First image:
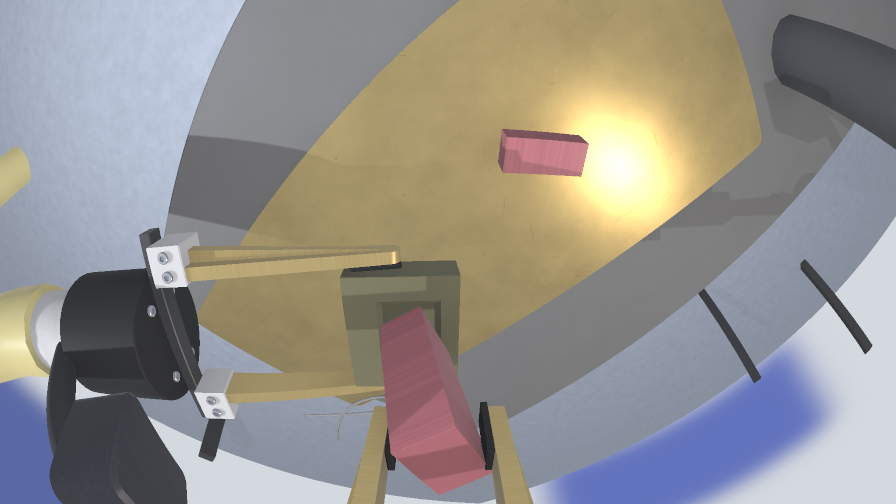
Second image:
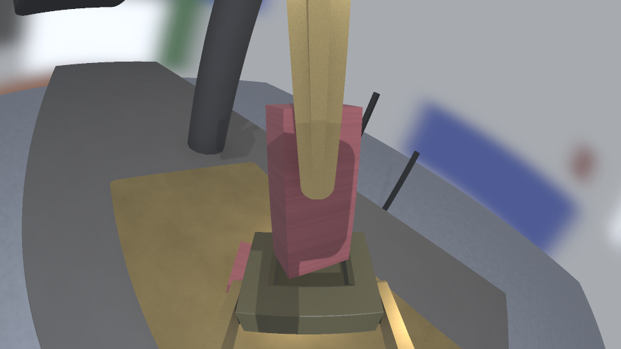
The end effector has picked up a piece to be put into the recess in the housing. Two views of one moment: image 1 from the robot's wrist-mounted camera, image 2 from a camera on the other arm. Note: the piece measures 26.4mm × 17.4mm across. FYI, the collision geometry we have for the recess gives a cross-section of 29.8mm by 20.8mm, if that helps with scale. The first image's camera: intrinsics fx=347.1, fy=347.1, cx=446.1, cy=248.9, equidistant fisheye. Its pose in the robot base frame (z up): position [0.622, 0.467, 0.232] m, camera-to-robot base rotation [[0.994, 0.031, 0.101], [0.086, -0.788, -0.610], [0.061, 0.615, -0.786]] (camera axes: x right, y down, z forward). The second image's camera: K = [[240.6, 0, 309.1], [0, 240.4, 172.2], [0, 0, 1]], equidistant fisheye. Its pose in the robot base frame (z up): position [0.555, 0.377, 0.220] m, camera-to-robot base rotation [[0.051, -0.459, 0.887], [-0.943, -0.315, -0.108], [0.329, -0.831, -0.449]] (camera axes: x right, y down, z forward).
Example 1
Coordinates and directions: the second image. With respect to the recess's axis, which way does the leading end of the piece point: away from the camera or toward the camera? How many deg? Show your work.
If it were straight, the piece would be seen about 43° from end-on
It's seen about 49° from end-on
Its rear end leans 49 - 43 = 6° away from the camera, so its leading end points toward the camera
=> Toward, 6°
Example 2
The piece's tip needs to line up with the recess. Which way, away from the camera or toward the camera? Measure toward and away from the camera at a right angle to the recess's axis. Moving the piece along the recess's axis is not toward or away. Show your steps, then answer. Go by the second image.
The second image: leading end at [310, 256], recess at [311, 263]
The first image: leading end at [415, 340], recess at [410, 338]
Let g be the gap along the axis, d the offset away from the second image's camera, and s the offset to the right in the second image
s ≈ -0.2 mm
In the second image it looks 2.9 mm out along the axis: 0.66 g + 0.75 d = 2.9
In the first image it looks 2.3 mm across the axis (right is positive): 1.0 d + 0.04 s = 2.3
Solving: g = 1.8 mm, d = 2.3 mm
=> Toward
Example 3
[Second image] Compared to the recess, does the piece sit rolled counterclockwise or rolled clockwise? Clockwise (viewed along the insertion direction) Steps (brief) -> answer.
Across its leading end, its midline runs from [280, 265] to [337, 247]
Matched to the recess, that would run from [279, 255] to [342, 256]
So it's rolled about 26° counterclockwise
=> Counterclockwise
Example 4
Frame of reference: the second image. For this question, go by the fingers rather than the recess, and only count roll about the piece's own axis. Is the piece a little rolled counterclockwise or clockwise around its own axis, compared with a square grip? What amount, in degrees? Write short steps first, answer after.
Across its leading end, its midline runs from [280, 265] to [337, 247]
Square in the fingers, that would run from [279, 255] to [342, 256]
So it's rolled about 26° counterclockwise
=> Counterclockwise, 26°
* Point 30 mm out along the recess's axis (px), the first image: [409, 388]
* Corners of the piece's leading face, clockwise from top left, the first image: [379, 325], [420, 305], [449, 353], [412, 371]
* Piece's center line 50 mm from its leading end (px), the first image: [438, 436]
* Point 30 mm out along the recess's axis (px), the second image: [311, 204]
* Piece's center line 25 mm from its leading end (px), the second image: [311, 204]
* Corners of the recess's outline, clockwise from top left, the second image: [277, 245], [344, 245], [349, 282], [272, 282]
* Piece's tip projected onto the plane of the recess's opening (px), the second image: [310, 259]
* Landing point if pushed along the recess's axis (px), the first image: [415, 338]
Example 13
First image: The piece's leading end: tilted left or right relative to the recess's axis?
Left
